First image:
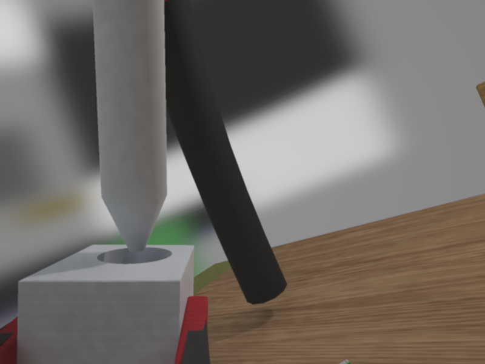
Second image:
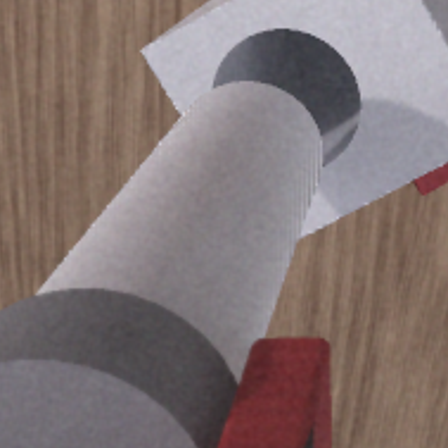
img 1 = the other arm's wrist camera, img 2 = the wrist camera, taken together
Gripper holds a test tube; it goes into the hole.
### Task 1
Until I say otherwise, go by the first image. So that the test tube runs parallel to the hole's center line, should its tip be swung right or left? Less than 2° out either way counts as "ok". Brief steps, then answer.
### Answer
Tip at x=137, y=249
50 mm back along its center line: x=132, y=101
If it were straight, that would be at x=139, y=105
The difference has a component of 7.0 px left
At about 3.15 px/mm, that's 7.0 / 3.15 = 2.2 mm
Its rear end leans asin(2.2 / 50) = 3° that way, so its tip points right
Final answer: Left
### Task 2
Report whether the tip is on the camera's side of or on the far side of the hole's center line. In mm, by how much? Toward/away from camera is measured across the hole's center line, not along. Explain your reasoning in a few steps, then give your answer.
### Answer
The first image: tip at x=137, y=249, hole at x=136, y=254
The second image: tip at x=269, y=116, hole at x=286, y=102
Let g be the gap along the axis, d the offset away from the first image's camera, and s the offset to the right in the first image
s ≈ 0.3 mm
In the first image it looks 1.8 mm out along the axis: 0.97 g + 0.22 d = 1.8
In the second image it looks 3.2 mm out along the axis: 0.39 g + 0.92 d - 0.12 s = 3.2
Solving: g = 1.2 mm, d = 3.0 mm
Final answer: Far side, 3.0 mm
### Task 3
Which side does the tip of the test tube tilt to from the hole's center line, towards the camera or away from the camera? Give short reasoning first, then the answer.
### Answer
Tip at x=137, y=249
50 mm back along its center line: x=132, y=101
If it were straight, that would be at x=139, y=105
The difference has a component of 3.7 px towards the camera
At about 0.72 px/mm, that's 3.7 / 0.72 = 5.1 mm
Its rear end leans asin(5.1 / 50) = 6° that way, so its tip points away from the camera
Final answer: Away
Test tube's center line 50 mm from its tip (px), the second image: x=201, y=238
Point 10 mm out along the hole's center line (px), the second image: x=269, y=123
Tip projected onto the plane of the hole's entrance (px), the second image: x=271, y=114
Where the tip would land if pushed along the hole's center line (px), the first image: x=136, y=252
